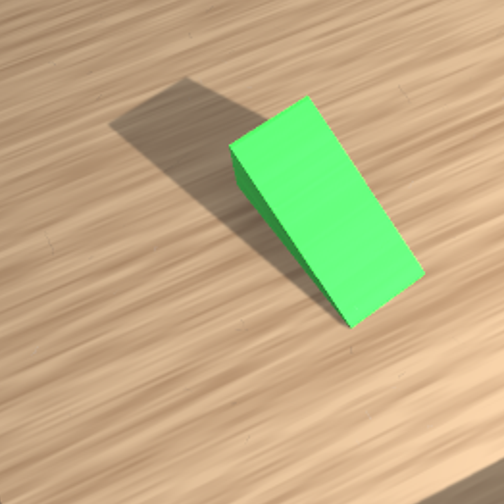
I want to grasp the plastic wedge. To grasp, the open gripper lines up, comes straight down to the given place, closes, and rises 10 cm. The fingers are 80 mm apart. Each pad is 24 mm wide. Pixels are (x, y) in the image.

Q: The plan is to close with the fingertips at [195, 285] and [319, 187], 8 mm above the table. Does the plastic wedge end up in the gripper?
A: No.
